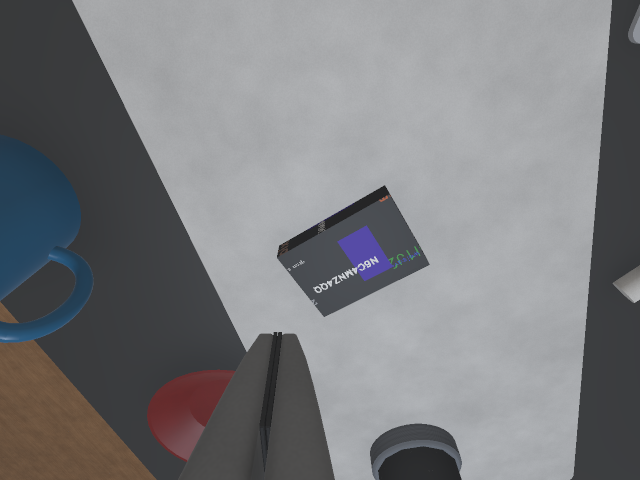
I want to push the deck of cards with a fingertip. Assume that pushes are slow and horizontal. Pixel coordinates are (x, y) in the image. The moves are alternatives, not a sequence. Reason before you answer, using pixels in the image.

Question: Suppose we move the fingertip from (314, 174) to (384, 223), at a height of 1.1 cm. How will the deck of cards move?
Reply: Center of mass: (352, 254)
Looking along the push, its line passes 3.3 cm left of the center of mass.
Pushing on the left turns it clockwise.
Answer: It slides, and turns clockwise by about 30° (seen from above).

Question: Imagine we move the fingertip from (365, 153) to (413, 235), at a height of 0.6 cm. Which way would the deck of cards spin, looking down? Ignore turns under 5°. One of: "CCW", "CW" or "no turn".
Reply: Center of mass: (352, 254)
Looking along the push, its line passes 4.3 cm left of the center of mass.
Pushing on the left turns it clockwise.
Answer: CW

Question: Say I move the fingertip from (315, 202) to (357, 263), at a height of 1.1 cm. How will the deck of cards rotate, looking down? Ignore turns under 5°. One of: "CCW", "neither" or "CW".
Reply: Center of mass: (352, 254)
The line of the push goes through the center of mass.
That leaves almost no lever to turn it.
Answer: neither

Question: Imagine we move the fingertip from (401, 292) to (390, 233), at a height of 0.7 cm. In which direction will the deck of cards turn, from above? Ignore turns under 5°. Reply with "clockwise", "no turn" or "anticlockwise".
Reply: Center of mass: (352, 254)
Looking along the push, its line passes 2.9 cm right of the center of mass.
Pushing on the right turns it counterclockwise.
Answer: anticlockwise

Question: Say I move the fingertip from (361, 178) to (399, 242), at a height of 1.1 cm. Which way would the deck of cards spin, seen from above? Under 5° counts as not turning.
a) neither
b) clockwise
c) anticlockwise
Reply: Center of mass: (352, 254)
Looking along the push, its line passes 3.3 cm left of the center of mass.
Pushing on the left turns it clockwise.
Answer: b

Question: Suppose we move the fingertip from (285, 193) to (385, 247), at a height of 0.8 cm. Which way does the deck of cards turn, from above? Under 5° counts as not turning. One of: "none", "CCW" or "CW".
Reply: Center of mass: (352, 254)
Looking along the push, its line passes 1.7 cm left of the center of mass.
Pushing on the left turns it clockwise.
Answer: CW
